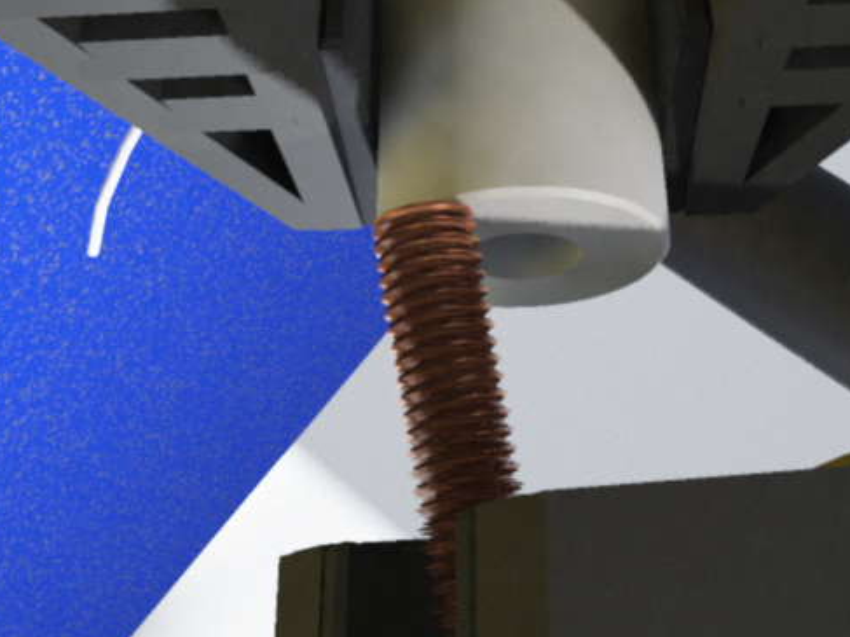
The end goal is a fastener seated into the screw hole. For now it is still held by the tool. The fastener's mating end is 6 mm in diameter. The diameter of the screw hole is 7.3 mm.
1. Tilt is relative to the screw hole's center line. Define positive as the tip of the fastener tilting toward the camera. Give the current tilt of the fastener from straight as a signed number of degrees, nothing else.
7
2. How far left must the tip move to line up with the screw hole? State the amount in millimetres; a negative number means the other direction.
-5.9
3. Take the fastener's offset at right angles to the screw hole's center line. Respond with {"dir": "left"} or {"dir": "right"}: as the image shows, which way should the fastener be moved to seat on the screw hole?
{"dir": "right"}
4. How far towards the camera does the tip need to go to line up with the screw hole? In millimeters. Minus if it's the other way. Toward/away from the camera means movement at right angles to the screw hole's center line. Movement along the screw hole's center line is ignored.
-7.6
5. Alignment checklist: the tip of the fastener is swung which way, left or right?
left
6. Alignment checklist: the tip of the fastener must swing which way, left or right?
right
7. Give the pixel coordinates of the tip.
[422, 217]
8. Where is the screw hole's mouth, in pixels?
[522, 257]
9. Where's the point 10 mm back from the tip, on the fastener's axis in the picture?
[451, 392]
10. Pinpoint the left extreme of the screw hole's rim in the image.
[463, 258]
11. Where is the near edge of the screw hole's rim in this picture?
[524, 233]
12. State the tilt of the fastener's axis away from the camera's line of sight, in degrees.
72
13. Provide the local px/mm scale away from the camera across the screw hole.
6.4
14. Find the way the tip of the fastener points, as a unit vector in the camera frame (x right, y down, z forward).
[-0.16, -0.92, 0.35]
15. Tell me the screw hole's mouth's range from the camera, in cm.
7.7 cm
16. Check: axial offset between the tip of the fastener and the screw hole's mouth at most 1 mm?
Yes
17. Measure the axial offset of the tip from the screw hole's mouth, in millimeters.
0.7
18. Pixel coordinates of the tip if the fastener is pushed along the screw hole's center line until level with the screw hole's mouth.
[422, 206]
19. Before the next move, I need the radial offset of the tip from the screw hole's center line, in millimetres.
9.6
